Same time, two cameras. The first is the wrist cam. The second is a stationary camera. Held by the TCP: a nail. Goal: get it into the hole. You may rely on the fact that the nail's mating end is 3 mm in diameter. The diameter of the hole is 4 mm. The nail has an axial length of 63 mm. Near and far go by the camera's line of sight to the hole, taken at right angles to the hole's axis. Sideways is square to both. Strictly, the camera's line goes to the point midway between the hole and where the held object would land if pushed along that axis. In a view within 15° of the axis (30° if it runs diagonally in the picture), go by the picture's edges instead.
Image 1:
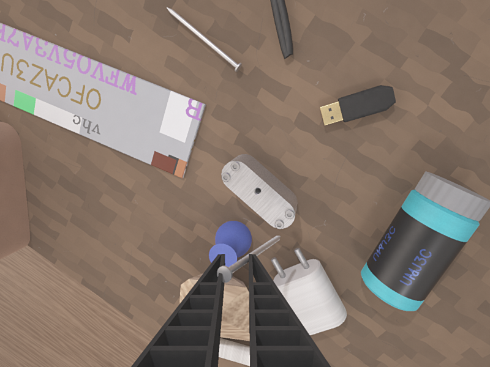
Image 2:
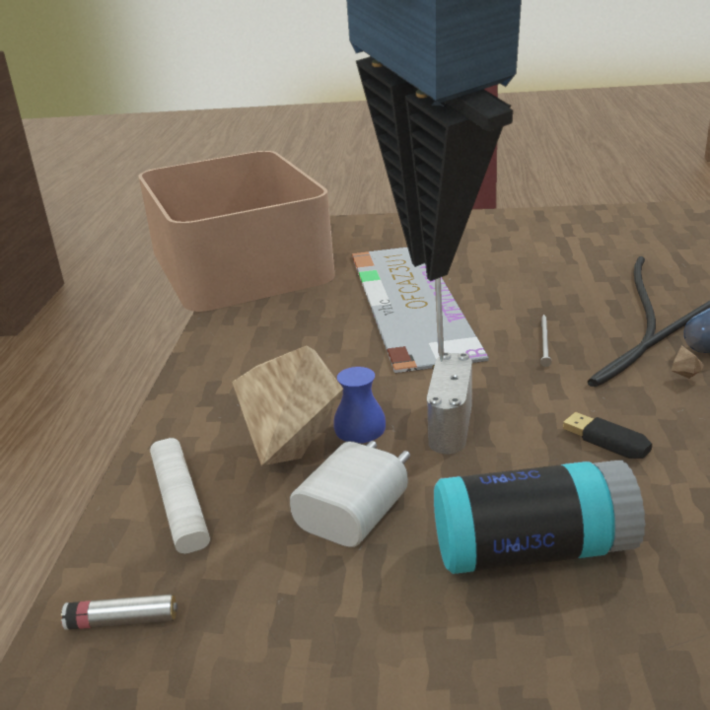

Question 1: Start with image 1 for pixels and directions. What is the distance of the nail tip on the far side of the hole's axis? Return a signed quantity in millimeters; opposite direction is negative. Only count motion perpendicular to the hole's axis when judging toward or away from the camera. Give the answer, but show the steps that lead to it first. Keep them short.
Image 1: leading end at (280, 236), hole at (257, 191)
Image 2: leading end at (441, 361), hole at (454, 377)
Let g be the gap along the axis, d the offset away from image 1's camera, and s the offset to the right in image 1
s ≈ 23.0 mm
In image 1 it looks 14.9 mm out along the axis: 0.32 g + 0.93 d - 0.17 s = 14.9
In image 2 it looks 7.8 mm out along the axis: 0.86 g - 0.12 d - 0.5 s = 7.8
Solving: g = 24.1 mm, d = 11.9 mm
=> 11.9
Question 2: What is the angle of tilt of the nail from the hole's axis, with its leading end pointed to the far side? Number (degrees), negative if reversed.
2
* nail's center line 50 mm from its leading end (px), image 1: (239, 264)
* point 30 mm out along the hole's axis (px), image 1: (248, 205)
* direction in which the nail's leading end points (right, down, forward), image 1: [0.45, -0.09, 0.89]
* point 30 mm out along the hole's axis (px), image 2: (453, 326)
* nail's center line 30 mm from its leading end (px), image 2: (438, 300)
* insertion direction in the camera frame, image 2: [0.07, 0.87, 0.48]
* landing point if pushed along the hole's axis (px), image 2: (442, 403)
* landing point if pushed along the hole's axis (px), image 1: (284, 221)
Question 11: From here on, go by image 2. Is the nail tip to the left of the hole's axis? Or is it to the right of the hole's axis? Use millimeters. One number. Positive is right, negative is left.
-6.3
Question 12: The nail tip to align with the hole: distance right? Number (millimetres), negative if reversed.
6.3
